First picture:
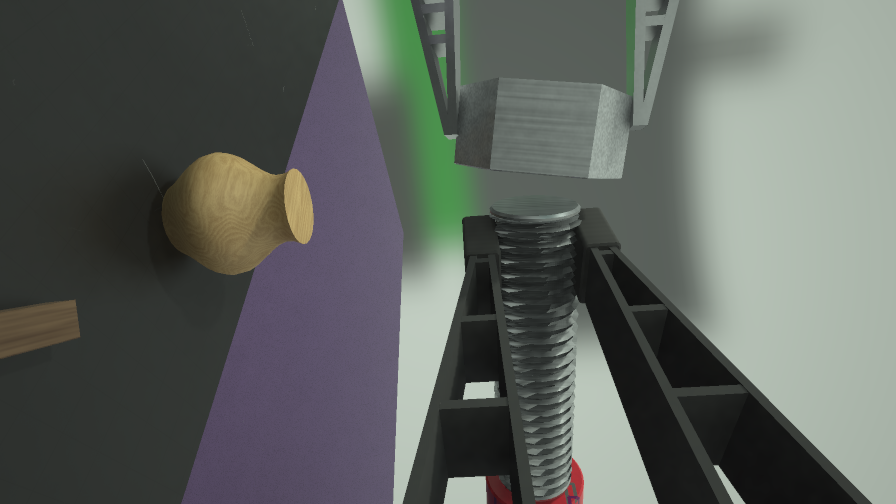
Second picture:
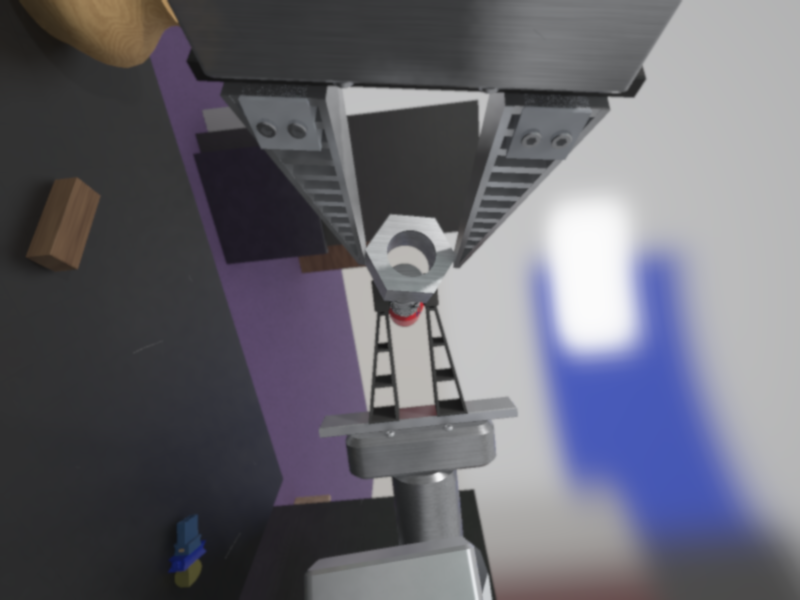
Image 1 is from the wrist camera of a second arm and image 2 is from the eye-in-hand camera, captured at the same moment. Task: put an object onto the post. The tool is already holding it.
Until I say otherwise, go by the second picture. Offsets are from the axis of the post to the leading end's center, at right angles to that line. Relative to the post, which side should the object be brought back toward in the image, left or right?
Left
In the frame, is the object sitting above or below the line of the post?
Above
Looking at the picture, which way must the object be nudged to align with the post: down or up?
Down
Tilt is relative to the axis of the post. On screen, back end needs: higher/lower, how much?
Lower, 7°
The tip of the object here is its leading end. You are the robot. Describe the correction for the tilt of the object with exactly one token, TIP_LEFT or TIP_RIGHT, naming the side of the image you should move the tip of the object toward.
TIP_RIGHT
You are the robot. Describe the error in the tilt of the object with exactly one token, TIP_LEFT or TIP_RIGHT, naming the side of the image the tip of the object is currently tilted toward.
TIP_LEFT
